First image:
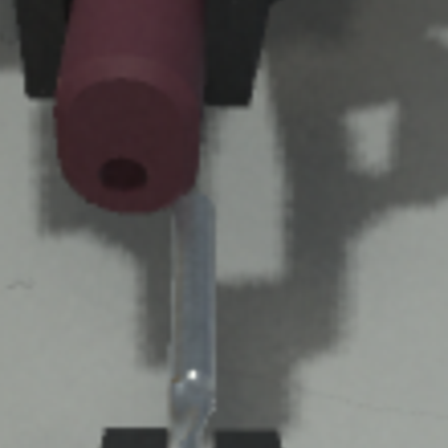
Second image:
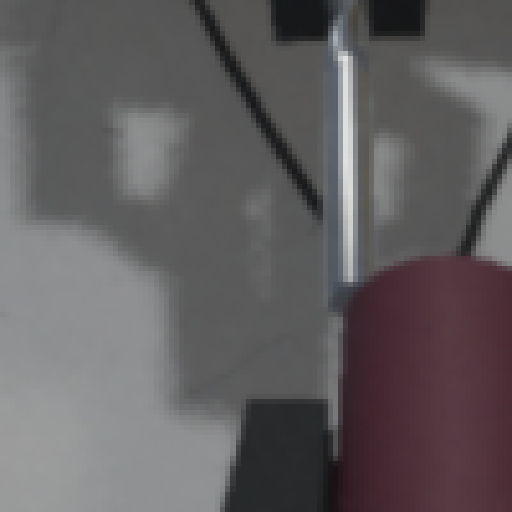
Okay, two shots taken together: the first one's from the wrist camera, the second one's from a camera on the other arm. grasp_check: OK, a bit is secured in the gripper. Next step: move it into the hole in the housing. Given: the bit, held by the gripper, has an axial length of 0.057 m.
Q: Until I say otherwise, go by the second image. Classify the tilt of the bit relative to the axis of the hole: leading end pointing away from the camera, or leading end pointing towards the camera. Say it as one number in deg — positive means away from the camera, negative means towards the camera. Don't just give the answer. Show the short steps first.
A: Leading end at (350, 303)
30 mm back along its center line: (347, 43)
If it were straight, that would be at (362, 56)
The difference has a component of 13.0 px towards the camera
At about 9.0 px/mm, that's 13.0 / 9.0 = 1.4 mm
Its rear end leans asin(1.4 / 30) = 3° that way, so its leading end points away from the camera
Answer: 3
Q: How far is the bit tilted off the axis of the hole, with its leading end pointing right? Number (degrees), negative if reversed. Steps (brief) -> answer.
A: Leading end at (350, 303)
30 mm back along its center line: (347, 43)
If it were straight, that would be at (362, 56)
The difference has a component of 15.4 px left
At about 11.26 px/mm, that's 15.4 / 11.26 = 1.4 mm
Its rear end leans asin(1.4 / 30) = 3° that way, so its leading end points right
Answer: 3
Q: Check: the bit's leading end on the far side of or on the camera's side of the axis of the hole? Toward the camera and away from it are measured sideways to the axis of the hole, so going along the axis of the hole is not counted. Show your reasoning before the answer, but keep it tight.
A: The second image: leading end at (350, 303), hole at (454, 376)
The first image: leading end at (194, 206), hole at (123, 176)
Let g be the gap along the axis, d the offset away from the second image's camera, and s the offset to the right in the second image
s ≈ -8.1 mm
In the second image it looks 5.7 mm out along the axis: 0.76 g - 0.65 d - 0.03 s = 5.7
In the first image it looks 2.0 mm out along the axis: 0.68 g + 0.72 d + 0.12 s = 2.0
Solving: g = 5.9 mm, d = -1.5 mm
Answer: camera's side
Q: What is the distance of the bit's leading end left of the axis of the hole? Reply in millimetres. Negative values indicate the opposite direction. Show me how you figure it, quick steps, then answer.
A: Leading end at (350, 303), hole at (454, 376)
Gap along the axis ≈ 5.9 mm
Pushed straight in, it lands at (347, 361)
Its miss has a component of 107.9 px left
Scale that way ≈ 13.28 px/mm
Offset = 107.9 / 13.28 = 8.1 mm
Answer: 8.1
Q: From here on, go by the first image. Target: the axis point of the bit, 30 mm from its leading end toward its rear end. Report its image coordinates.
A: (191, 429)
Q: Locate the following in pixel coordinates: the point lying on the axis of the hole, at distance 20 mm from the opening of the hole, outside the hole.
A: (105, 315)
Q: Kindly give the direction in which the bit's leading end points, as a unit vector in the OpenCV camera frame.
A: [0.02, -0.77, 0.64]
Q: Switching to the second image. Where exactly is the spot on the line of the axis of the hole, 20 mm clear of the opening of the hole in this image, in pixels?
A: (453, 193)
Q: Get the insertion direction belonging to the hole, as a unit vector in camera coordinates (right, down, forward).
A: [0.00, 0.77, -0.64]
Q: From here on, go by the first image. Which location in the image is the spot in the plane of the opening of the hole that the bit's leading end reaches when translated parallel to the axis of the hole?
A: (197, 167)
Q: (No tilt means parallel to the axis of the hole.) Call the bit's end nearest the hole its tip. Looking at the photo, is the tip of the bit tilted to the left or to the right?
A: To the left.
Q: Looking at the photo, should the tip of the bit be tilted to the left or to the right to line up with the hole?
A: To the right.
